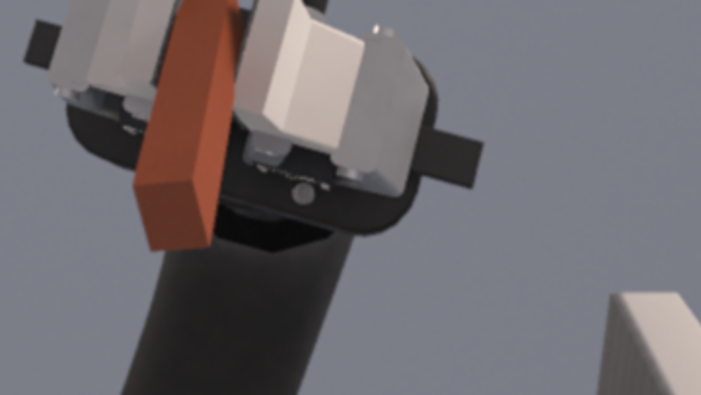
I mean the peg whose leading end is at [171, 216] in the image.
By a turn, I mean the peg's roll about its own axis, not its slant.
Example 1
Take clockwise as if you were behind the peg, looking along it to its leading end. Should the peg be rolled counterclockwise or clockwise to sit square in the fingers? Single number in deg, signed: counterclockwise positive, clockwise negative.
20
